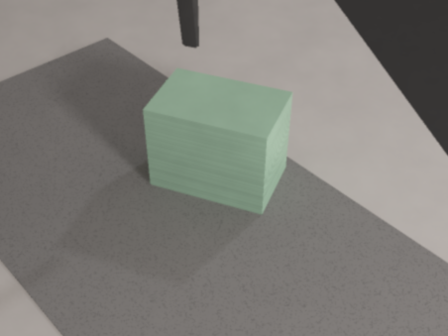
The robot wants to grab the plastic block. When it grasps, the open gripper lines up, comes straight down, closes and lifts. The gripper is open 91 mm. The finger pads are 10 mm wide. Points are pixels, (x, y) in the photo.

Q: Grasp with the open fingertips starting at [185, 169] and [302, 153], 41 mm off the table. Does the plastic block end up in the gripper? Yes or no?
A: No
